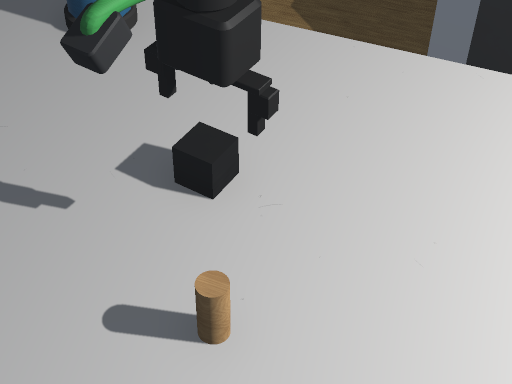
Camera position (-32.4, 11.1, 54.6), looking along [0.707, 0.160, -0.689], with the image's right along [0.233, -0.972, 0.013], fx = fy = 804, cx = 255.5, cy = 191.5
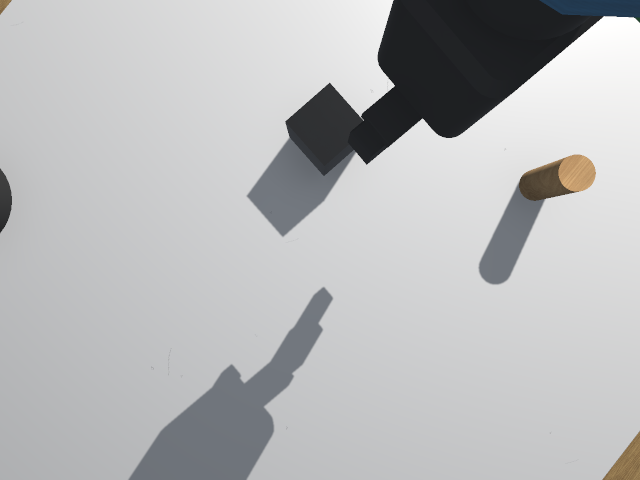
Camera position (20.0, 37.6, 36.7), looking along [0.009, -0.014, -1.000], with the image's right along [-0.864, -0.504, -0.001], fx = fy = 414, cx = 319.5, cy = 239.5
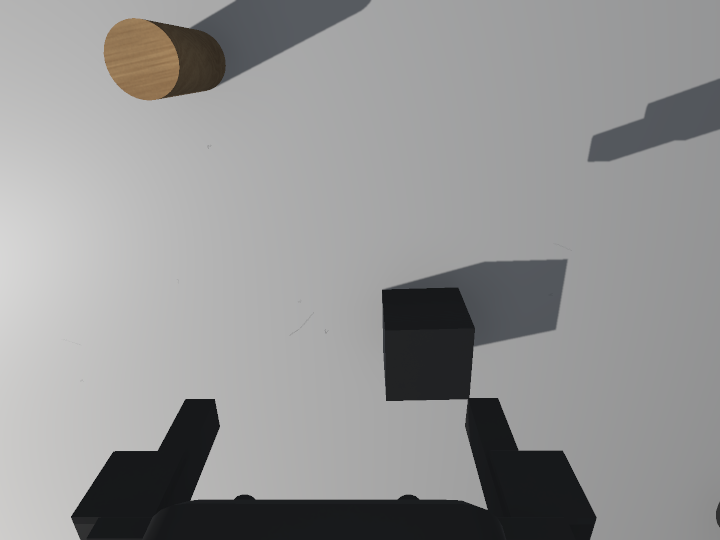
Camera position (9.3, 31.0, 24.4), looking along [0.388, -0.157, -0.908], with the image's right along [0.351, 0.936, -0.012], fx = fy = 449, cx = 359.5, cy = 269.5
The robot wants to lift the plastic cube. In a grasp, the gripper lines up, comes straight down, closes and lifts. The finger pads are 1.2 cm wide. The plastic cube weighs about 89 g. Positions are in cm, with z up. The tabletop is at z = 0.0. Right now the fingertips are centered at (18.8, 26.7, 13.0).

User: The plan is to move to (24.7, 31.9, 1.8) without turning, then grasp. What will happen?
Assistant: A finger hits the plastic cube on the way in.

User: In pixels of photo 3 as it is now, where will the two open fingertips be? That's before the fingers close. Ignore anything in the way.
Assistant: (402, 327) and (540, 326)
